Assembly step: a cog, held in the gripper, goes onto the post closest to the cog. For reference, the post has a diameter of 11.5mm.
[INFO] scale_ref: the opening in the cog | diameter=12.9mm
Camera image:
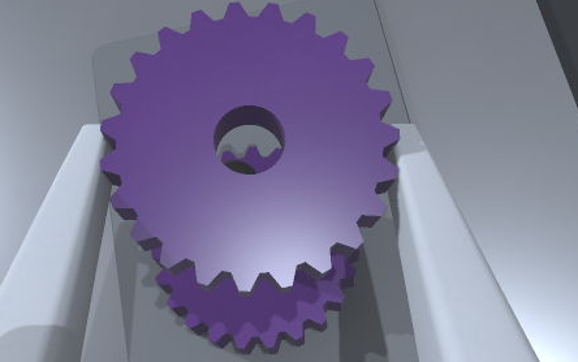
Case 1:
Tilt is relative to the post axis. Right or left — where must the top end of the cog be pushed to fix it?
It must be pushed to the left.
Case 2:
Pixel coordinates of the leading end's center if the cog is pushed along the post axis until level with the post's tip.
(254, 172)
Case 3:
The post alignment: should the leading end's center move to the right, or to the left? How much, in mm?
5.2 mm left
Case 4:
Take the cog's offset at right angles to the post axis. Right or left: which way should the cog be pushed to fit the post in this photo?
It should be pushed to the left.
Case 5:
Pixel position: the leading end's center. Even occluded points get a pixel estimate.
(249, 156)
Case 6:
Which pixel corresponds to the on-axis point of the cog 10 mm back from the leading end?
(249, 142)
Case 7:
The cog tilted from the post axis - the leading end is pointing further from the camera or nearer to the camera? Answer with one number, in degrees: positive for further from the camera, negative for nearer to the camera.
8.6
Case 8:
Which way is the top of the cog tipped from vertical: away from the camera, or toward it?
toward
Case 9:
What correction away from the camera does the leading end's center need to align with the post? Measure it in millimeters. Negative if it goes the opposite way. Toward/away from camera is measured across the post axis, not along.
-0.5
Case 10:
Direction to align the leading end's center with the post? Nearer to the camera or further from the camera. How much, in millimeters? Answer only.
0.5 mm nearer
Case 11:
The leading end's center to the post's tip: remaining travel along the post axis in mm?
8.5 mm
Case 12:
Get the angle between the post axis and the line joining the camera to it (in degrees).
21.6
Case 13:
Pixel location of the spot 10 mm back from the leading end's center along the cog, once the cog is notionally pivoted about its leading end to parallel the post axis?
(243, 136)
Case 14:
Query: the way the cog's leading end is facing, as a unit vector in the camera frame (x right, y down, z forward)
[0.01, 0.24, 0.97]
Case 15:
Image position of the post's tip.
(230, 182)
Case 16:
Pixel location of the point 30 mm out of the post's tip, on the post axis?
(207, 121)
